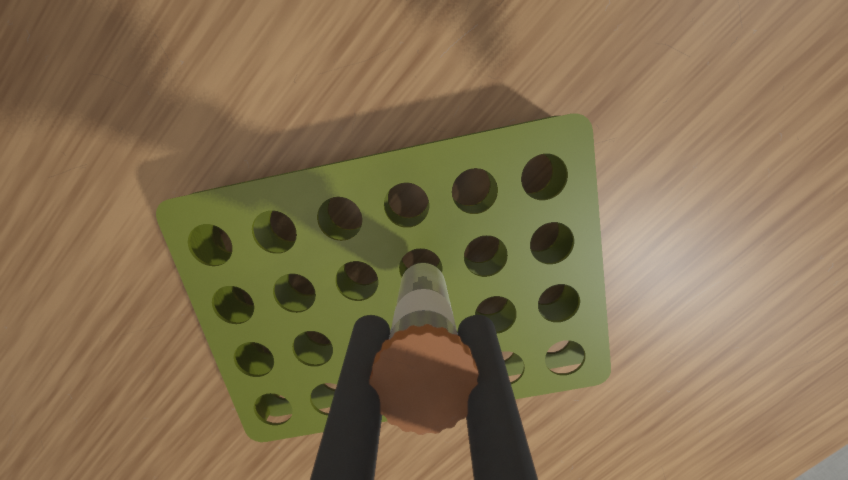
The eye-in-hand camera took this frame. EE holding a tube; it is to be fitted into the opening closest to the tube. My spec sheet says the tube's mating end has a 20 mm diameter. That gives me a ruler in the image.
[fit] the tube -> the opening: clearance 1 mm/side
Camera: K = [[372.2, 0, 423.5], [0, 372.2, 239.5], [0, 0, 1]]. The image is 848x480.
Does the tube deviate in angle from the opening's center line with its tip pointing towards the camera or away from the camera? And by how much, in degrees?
Away, 7 degrees

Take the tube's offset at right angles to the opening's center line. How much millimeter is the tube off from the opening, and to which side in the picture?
1 mm to the right

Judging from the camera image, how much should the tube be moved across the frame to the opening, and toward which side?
1 mm toward the left

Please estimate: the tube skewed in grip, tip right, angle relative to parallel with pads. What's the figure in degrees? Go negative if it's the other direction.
0

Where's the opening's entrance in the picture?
(420, 269)

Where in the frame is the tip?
(423, 284)

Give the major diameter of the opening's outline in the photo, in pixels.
43 px

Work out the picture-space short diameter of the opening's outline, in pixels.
40 px

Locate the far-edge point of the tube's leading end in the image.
(422, 303)

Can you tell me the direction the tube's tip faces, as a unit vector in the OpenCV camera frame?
[-0.01, -0.16, 0.99]

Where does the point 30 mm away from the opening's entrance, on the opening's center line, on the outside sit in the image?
(420, 293)

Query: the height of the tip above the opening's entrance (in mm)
21 mm

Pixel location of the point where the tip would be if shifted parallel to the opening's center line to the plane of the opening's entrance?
(423, 268)

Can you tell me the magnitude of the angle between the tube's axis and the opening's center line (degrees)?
7 degrees
